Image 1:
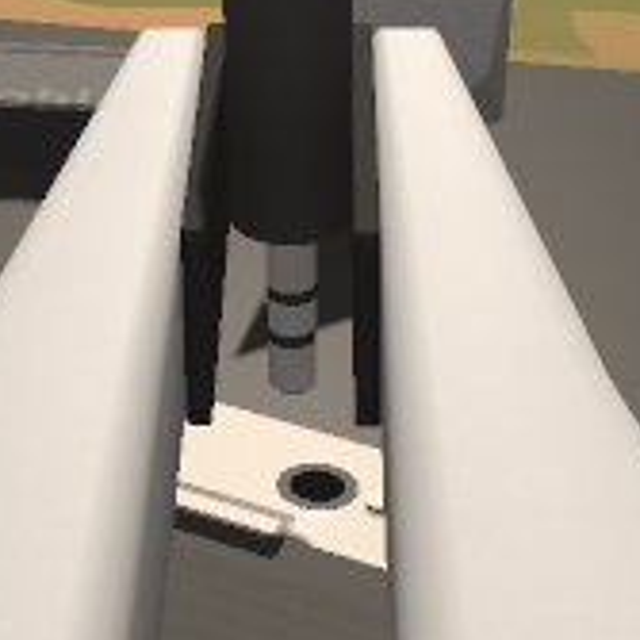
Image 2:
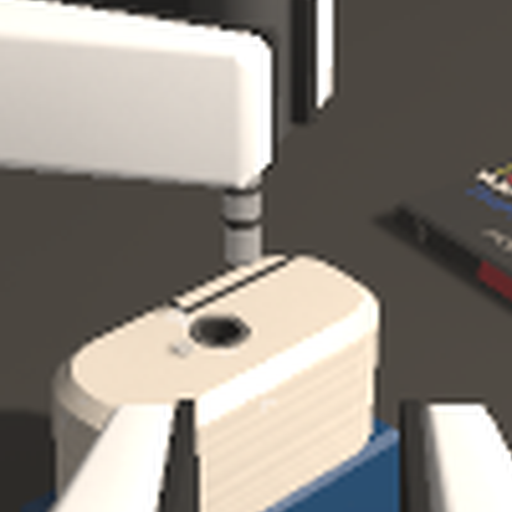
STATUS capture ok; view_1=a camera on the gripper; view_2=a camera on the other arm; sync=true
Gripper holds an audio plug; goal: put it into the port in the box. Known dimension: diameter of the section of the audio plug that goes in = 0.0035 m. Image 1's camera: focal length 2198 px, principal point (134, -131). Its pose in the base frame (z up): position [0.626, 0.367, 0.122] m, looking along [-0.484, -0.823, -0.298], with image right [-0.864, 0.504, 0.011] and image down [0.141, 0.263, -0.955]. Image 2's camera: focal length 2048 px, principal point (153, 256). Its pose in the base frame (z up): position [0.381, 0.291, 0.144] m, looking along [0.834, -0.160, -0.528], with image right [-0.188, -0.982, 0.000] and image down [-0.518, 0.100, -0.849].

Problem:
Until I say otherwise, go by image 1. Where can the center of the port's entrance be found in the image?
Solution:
(317, 486)
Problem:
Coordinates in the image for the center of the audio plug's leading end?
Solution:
(292, 385)
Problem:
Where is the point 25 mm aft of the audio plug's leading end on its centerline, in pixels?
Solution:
(288, 73)
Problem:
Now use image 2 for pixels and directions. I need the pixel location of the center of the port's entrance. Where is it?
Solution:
(219, 331)
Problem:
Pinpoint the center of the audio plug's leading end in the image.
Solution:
(242, 260)
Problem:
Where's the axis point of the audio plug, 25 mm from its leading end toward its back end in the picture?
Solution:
(241, 19)
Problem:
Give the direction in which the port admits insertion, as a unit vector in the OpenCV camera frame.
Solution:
[0.00, 0.85, 0.53]
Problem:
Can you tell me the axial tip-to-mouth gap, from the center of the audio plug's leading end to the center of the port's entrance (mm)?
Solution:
7.4 mm
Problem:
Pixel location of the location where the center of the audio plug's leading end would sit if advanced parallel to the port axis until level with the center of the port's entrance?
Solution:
(240, 323)
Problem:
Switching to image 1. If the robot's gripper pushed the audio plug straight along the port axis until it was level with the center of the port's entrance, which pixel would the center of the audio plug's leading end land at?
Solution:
(289, 474)
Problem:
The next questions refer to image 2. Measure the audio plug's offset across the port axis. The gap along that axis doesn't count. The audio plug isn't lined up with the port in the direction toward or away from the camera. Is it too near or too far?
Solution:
Too far
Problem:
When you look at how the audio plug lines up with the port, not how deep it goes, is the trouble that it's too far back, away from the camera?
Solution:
Yes
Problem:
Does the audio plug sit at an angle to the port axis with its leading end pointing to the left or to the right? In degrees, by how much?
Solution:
Right, 2°
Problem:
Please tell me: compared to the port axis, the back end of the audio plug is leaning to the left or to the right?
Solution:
Left
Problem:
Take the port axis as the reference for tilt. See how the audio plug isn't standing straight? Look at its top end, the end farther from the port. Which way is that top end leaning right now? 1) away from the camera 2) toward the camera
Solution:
1
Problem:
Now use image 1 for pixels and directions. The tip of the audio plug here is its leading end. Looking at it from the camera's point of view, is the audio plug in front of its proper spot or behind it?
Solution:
behind
